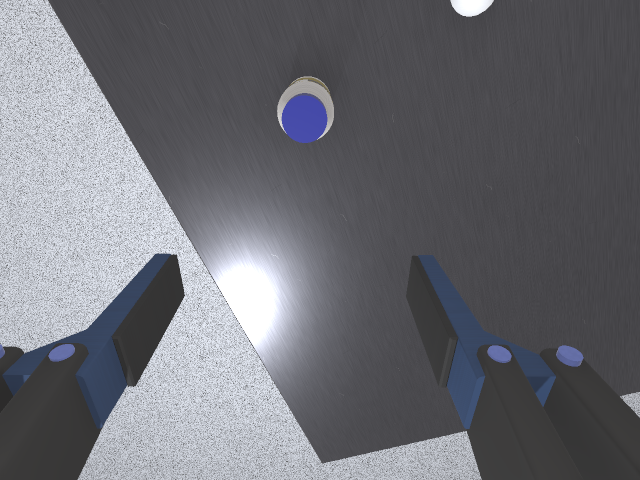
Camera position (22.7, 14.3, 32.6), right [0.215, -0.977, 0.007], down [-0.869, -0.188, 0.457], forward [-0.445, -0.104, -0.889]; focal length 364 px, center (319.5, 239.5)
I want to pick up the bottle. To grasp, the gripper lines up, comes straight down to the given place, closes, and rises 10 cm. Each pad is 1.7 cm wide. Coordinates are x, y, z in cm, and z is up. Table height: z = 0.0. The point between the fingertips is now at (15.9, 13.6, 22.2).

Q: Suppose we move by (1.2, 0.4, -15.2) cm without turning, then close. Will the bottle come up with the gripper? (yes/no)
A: no

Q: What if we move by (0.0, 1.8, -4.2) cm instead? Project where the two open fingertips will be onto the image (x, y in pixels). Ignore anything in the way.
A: (170, 214) and (346, 216)

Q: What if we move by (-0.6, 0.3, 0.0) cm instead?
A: (171, 288) and (393, 289)

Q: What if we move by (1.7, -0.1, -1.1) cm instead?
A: (197, 218) and (419, 220)

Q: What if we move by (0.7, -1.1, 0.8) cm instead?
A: (208, 278) and (453, 279)

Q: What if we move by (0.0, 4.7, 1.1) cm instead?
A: (8, 267) and (267, 269)

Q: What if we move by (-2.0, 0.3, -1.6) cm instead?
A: (185, 293) and (376, 294)

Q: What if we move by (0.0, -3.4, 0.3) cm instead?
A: (279, 298) and (505, 299)
